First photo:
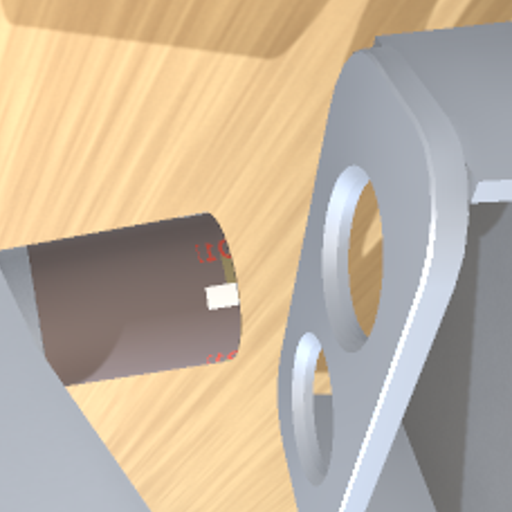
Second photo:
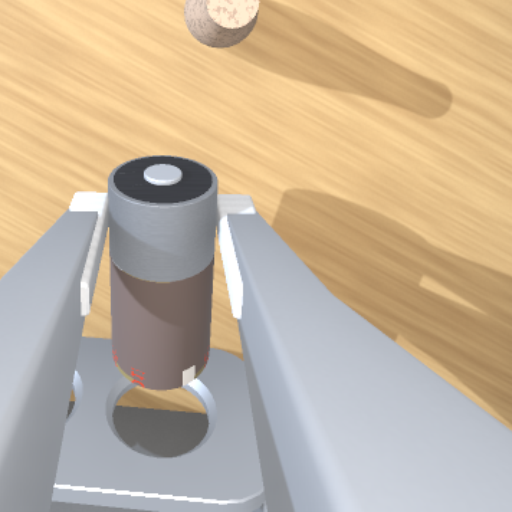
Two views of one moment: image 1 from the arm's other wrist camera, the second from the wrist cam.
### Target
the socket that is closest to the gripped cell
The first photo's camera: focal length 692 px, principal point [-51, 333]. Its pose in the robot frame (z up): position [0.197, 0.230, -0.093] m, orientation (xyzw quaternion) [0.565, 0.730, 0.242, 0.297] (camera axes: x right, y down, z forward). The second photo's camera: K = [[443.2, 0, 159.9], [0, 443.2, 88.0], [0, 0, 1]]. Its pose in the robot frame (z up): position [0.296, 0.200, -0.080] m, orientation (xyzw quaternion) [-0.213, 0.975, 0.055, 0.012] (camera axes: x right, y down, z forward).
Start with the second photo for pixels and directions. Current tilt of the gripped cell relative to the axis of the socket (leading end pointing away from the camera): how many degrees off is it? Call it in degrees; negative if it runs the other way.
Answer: 10

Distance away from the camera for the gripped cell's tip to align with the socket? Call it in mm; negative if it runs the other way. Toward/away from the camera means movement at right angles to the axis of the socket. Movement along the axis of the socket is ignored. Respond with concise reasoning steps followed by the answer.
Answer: The second photo: leading end at [160, 346], socket at [161, 406]
The first photo: leading end at [218, 286], socket at [348, 260]
Let g be the gap along the axis, d the offset away from the second photo's camera, and s the offset to the right in the second photo
s ≈ -1.2 mm
In the second photo it looks 12.9 mm out along the axis: 0.75 g + 0.66 d = 12.9
In the first photo it looks 19.5 mm out along the axis: 0.96 g + 0.22 d - 0.17 s = 19.5
Solving: g = 21.1 mm, d = -4.5 mm
Answer: 4.5

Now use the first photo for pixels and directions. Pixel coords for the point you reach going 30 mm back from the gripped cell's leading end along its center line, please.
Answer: [45, 315]

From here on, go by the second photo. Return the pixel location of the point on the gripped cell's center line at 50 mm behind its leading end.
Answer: [162, 177]

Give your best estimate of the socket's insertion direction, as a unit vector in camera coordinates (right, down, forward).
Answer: [-0.06, 0.99, 0.10]

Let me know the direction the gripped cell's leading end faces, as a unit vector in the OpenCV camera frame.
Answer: [-0.01, 0.96, 0.27]

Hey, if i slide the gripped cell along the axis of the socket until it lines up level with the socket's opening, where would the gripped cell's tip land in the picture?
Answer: [156, 418]

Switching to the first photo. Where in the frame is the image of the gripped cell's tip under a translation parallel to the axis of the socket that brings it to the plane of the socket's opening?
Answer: [353, 281]

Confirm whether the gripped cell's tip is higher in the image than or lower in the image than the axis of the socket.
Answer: lower

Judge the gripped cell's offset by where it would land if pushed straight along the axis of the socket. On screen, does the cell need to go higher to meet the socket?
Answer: Yes
